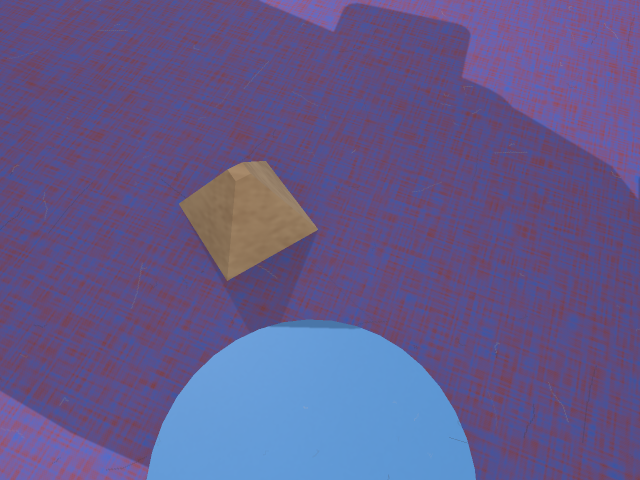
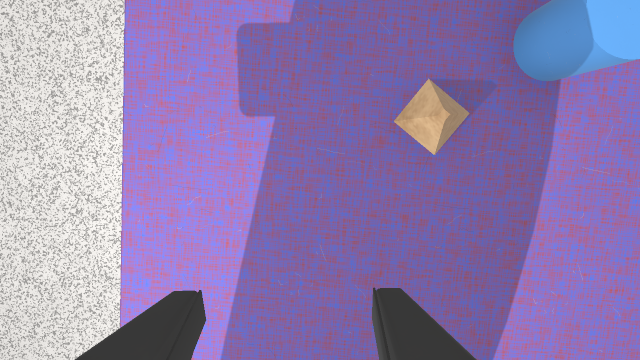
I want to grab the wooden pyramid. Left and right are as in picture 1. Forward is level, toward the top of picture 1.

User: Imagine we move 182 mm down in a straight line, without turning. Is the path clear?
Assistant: Yes.
